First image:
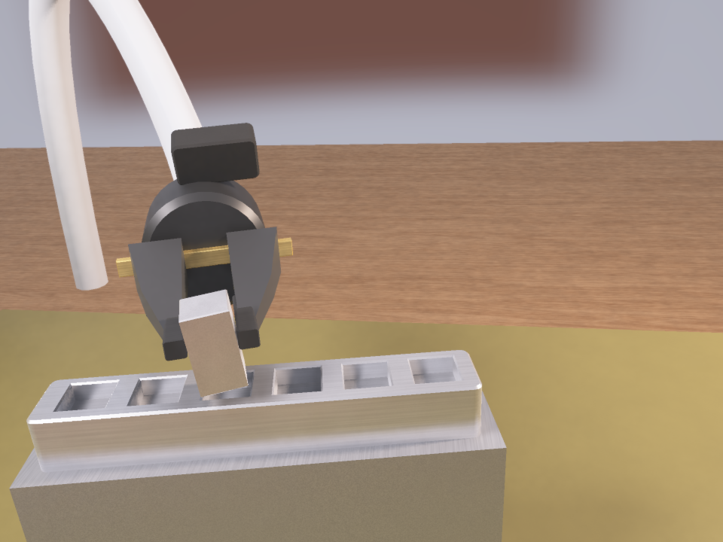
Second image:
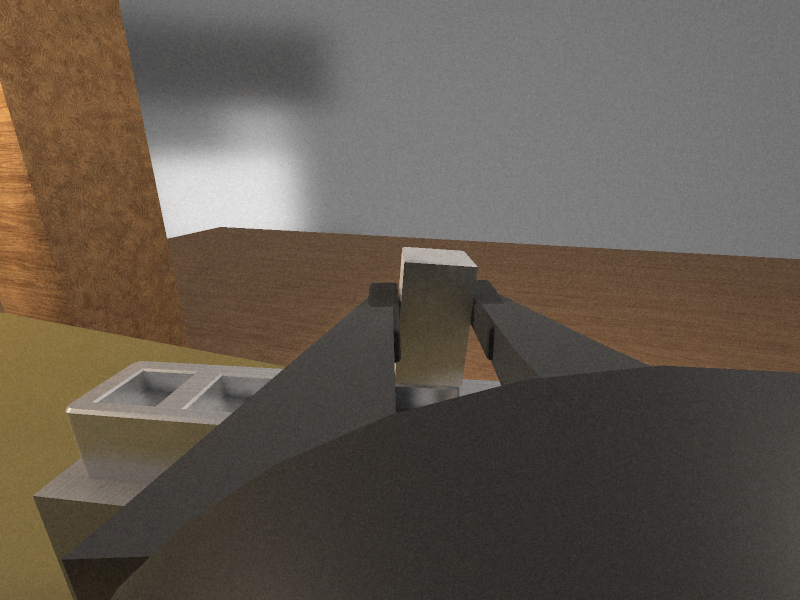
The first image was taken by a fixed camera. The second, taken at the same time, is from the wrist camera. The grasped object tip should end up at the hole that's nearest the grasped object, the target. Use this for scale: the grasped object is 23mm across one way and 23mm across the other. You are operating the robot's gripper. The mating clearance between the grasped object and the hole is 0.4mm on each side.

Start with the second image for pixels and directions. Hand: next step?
Tilt the grasped object's back end 5° left, pivoting on its tip. Turn it 10° clockwise, as seen from its back end. Shift the grasped object 1 mm left and 9 mm closer to the camera. Then guide it straight in.
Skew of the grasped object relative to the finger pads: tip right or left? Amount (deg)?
left, 5°
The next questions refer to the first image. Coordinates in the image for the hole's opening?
(228, 384)
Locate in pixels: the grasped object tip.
(223, 379)
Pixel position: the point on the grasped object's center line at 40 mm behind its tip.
(205, 310)
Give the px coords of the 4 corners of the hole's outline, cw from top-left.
(208, 373), (253, 370), (249, 395), (201, 399)
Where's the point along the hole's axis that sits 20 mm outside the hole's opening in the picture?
(223, 350)
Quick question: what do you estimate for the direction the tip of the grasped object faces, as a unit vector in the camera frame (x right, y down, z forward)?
[0.13, 0.89, 0.44]
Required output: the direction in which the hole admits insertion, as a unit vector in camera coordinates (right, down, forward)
[0.05, 0.92, 0.40]
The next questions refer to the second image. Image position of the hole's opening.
(422, 404)
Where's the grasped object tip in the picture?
(425, 370)
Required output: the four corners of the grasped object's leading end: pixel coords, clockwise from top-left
(395, 355), (450, 358), (459, 387), (396, 383)
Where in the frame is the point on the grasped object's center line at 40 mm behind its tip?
(436, 264)
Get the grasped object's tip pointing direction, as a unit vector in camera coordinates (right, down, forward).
[-0.08, 0.95, 0.30]
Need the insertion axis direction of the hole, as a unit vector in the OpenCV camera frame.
[0.02, 0.94, 0.33]
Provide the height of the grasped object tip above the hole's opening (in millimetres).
9 mm
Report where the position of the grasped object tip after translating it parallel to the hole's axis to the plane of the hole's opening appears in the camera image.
(425, 390)
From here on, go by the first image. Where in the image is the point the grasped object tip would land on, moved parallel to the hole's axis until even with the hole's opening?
(225, 394)
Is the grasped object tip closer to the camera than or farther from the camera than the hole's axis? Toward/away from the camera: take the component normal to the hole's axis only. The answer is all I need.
closer
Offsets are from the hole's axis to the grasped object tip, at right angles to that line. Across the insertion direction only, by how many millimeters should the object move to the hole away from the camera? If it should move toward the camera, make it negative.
+9 mm
